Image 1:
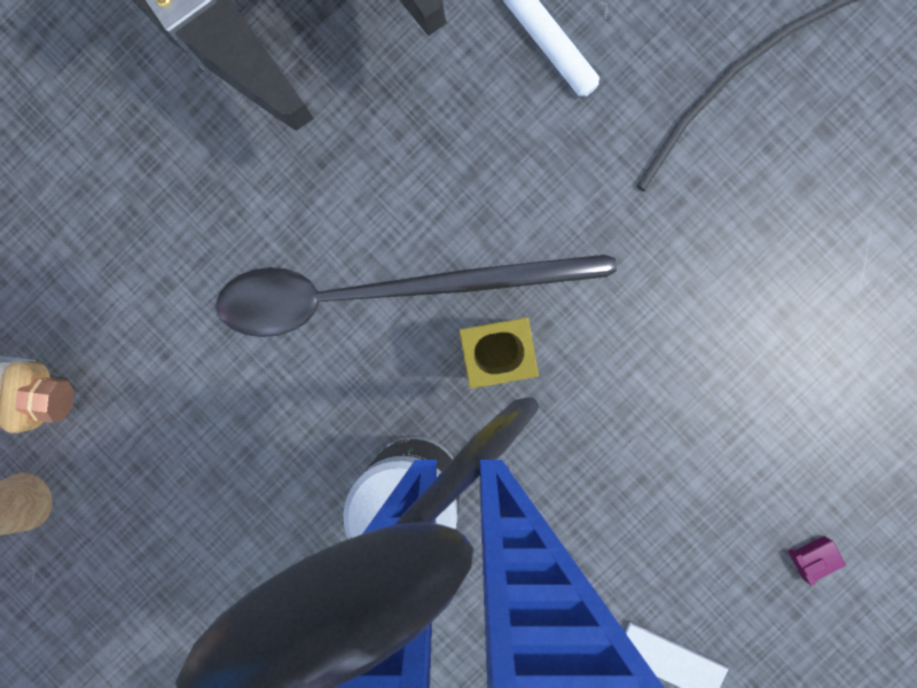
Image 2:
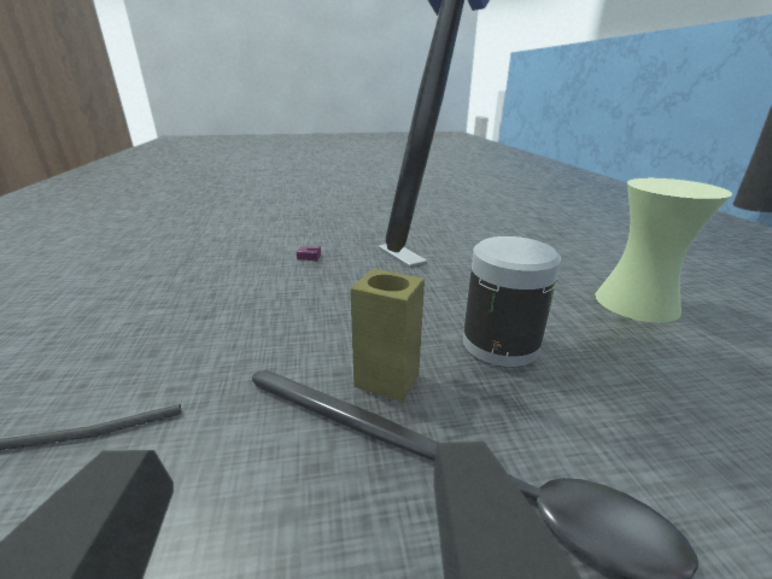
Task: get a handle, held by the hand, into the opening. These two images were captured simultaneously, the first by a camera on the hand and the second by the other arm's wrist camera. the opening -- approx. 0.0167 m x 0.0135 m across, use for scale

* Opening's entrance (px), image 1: (499, 353)
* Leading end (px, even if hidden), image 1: (526, 405)
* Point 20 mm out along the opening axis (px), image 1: (501, 355)
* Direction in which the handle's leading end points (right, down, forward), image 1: [0.24, -0.05, 0.97]
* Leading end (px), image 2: (393, 250)
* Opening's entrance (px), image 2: (388, 282)
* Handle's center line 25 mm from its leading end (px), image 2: (407, 193)
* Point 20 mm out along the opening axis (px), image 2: (389, 233)
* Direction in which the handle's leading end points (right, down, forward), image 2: [-0.19, 0.82, 0.54]
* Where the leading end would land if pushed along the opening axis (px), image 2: (393, 263)
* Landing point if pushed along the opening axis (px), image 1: (524, 403)

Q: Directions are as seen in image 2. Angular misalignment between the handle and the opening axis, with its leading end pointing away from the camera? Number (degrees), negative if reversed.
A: 5

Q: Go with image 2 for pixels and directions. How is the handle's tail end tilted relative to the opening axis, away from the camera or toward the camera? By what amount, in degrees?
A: 5° toward

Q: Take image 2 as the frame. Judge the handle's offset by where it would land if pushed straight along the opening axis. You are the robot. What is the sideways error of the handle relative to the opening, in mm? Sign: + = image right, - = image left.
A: +1.8 mm

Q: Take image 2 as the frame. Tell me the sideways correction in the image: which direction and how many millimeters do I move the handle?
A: Left, 1.8 mm

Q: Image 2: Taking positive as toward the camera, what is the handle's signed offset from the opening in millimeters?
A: -18.3 mm

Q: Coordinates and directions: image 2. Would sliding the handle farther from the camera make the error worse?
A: Yes

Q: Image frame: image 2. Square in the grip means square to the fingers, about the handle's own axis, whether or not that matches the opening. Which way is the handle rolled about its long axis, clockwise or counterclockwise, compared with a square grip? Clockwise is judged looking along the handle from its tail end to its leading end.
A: Counterclockwise

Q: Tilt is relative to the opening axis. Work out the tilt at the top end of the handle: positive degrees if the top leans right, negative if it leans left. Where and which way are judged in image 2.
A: +11°

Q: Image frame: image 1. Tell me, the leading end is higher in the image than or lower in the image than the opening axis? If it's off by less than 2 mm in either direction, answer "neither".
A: Lower

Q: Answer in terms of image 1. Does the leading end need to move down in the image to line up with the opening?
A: No
